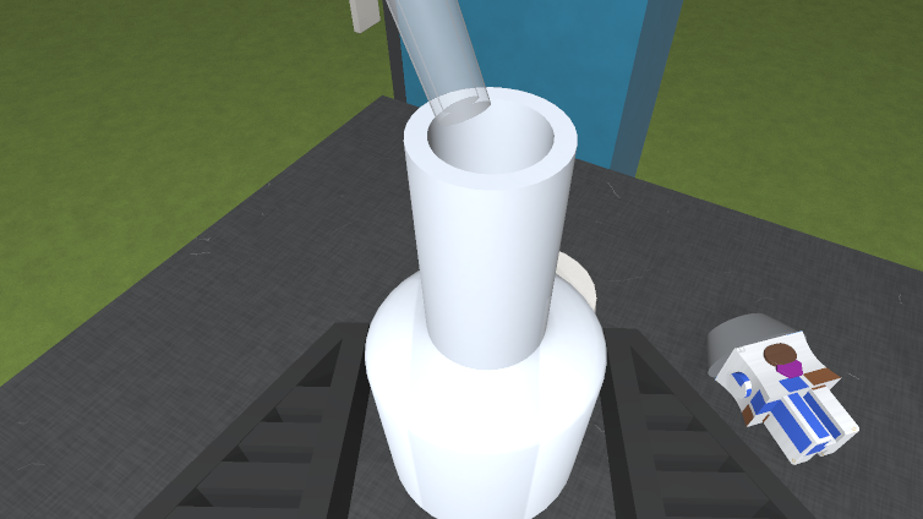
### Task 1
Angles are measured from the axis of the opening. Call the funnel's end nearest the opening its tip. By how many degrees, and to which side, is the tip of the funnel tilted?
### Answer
21° to the right
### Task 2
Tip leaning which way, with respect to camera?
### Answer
Toward the camera.
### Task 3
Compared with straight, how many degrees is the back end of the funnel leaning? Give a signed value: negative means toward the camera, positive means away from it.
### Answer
+17°
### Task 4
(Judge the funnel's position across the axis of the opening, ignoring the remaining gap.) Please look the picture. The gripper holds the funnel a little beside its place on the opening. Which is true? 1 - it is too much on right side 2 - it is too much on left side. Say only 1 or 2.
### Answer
2
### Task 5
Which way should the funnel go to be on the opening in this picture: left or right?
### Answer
right
